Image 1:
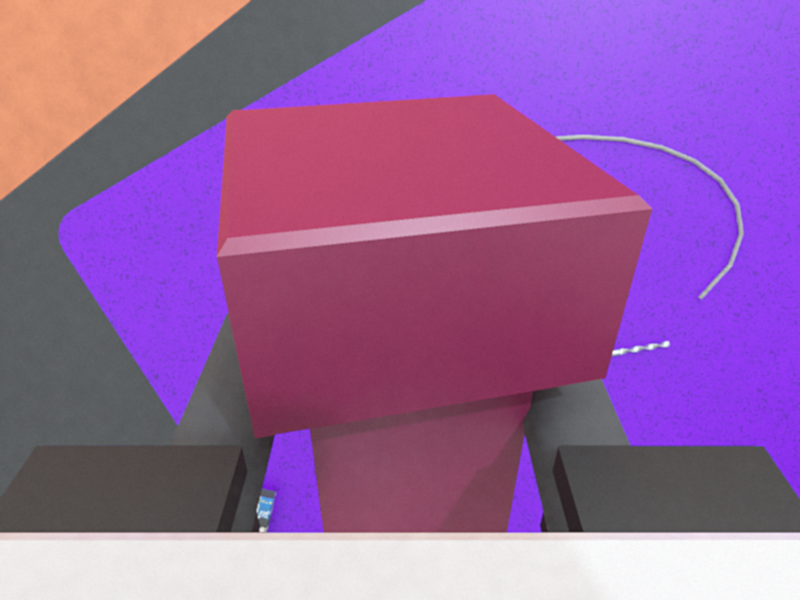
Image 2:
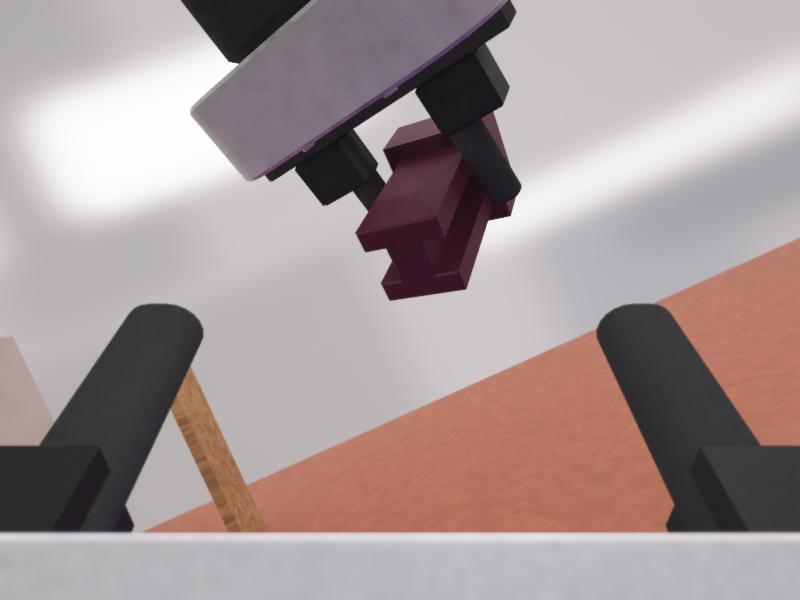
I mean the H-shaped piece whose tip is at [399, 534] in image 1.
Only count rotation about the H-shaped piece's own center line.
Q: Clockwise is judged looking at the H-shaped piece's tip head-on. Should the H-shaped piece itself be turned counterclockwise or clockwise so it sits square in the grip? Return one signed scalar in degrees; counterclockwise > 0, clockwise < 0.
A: 13
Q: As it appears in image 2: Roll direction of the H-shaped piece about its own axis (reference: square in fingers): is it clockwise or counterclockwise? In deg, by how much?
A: 13° clockwise
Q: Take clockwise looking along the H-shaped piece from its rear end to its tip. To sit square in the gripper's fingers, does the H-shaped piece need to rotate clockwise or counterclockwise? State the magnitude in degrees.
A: 13° clockwise
